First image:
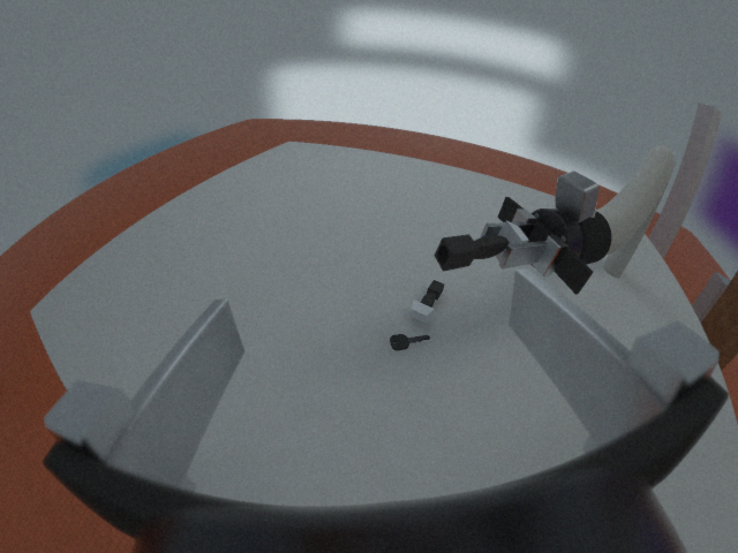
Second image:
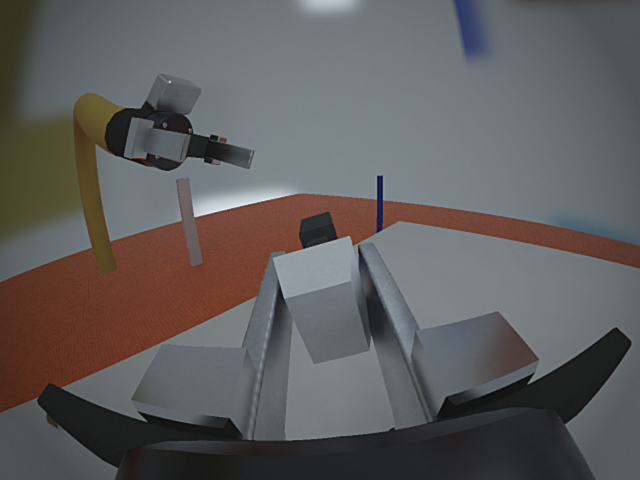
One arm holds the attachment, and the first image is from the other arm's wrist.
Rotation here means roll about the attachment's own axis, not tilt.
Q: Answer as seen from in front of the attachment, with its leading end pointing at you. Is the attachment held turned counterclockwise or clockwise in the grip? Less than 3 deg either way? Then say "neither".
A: clockwise

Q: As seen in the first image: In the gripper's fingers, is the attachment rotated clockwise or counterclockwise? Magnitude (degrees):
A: clockwise, 11 deg

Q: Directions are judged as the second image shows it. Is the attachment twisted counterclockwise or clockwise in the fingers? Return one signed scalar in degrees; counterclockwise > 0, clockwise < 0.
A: 11
